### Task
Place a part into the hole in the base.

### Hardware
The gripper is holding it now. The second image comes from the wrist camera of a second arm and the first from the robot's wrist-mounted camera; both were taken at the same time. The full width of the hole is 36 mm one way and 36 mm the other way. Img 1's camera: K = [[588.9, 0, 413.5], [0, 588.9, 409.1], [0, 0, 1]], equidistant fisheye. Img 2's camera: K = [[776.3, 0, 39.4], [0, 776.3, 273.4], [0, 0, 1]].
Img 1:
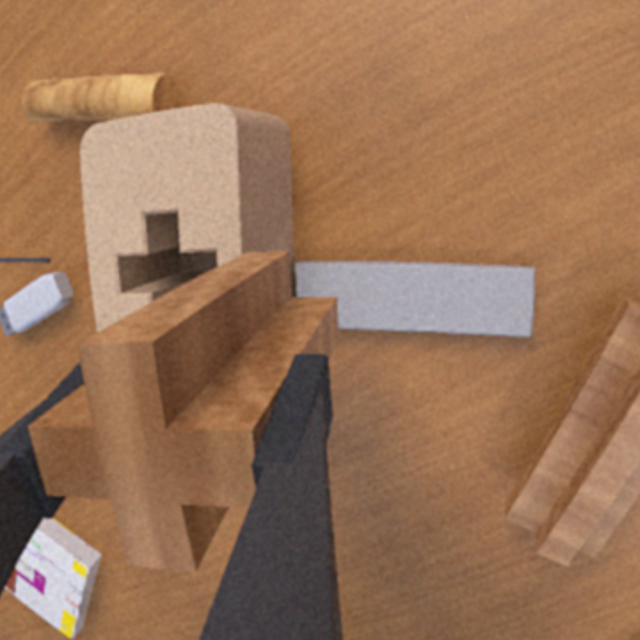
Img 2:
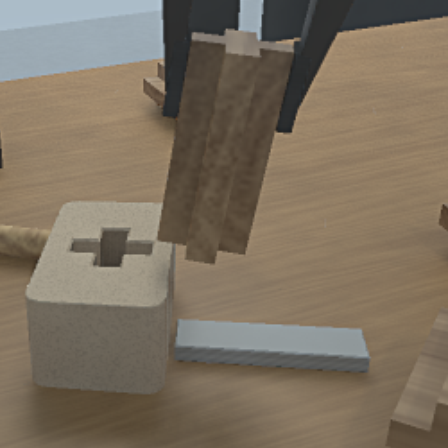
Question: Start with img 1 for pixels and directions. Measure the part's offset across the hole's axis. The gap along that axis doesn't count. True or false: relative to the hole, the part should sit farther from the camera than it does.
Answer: True
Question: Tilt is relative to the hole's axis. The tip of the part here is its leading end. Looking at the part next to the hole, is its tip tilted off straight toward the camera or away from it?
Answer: Its tip is tilted off away from the camera.
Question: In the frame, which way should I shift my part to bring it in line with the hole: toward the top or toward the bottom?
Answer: top
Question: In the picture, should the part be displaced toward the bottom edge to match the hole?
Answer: No
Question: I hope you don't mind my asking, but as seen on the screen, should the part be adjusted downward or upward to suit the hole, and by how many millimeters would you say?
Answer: Upward, 24 mm
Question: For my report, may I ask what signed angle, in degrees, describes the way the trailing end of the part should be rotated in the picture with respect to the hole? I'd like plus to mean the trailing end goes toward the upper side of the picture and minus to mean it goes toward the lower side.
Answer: +3°
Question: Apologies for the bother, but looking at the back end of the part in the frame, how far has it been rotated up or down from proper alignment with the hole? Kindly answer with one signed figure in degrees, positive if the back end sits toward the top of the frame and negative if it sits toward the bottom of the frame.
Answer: -3°
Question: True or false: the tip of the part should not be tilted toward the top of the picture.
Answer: True
